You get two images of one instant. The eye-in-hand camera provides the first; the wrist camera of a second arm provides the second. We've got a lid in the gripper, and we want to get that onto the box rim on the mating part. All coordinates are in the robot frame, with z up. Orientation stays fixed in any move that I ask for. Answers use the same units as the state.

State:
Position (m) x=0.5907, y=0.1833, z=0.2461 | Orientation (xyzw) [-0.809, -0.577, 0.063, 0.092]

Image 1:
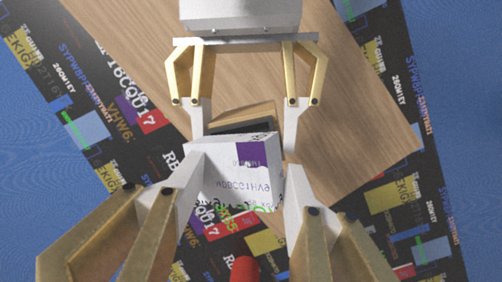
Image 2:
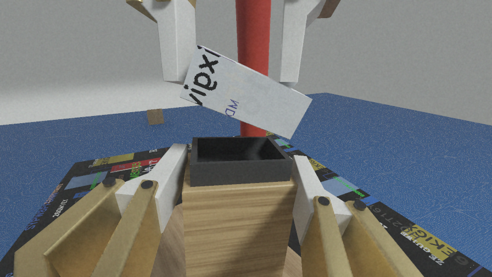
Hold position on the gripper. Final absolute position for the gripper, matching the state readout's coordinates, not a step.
x=0.5907, y=0.1833, z=0.2461
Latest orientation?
[-0.809, -0.577, 0.063, 0.092]
